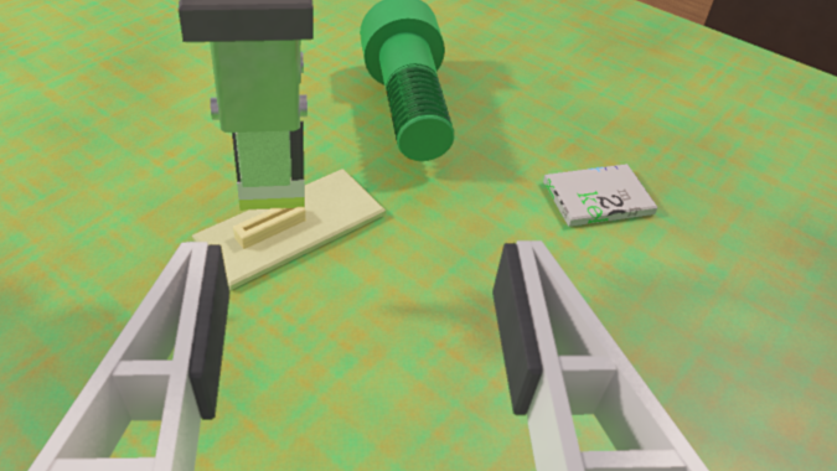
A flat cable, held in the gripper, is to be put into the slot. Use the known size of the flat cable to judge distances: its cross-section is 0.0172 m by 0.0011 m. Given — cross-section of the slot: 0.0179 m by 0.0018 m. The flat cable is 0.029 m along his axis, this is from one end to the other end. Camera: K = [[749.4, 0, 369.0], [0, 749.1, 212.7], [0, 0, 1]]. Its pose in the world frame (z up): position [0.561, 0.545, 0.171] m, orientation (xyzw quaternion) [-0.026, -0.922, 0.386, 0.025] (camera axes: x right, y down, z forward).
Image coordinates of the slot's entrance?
[269, 217]
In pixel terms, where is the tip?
[272, 207]
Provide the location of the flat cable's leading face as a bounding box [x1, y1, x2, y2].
[239, 204, 305, 210]
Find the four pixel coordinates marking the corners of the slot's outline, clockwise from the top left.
[242, 227], [293, 204], [296, 207], [245, 230]
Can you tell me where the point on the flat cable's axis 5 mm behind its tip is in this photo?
[271, 194]
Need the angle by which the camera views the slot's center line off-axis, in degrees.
45 degrees
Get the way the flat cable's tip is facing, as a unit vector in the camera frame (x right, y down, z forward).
[-0.05, 0.69, 0.72]
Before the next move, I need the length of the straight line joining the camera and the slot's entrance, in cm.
23.2 cm
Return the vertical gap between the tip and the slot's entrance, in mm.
23.7 mm
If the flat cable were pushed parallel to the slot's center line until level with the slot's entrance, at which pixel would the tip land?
[277, 266]
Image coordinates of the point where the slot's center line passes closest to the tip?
[264, 158]
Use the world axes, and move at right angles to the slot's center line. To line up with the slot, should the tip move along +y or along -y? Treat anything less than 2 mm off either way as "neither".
-y
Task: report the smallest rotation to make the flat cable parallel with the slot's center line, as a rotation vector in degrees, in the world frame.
[2, 1, 0]
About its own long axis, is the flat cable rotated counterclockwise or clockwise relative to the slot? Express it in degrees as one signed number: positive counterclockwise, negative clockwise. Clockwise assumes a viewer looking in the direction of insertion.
-29
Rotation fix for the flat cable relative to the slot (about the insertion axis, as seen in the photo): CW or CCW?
CCW
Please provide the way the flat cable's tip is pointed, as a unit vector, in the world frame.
[0.02, -0.03, -1.00]
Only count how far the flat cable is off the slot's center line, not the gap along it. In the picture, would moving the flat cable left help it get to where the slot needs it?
Yes
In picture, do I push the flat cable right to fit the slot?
No
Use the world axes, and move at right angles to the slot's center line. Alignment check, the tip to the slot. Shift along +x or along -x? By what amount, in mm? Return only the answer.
+x, 2.9 mm
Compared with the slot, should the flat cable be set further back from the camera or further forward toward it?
Further back
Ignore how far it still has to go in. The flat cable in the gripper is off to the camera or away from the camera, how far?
To the camera, 20.5 mm.
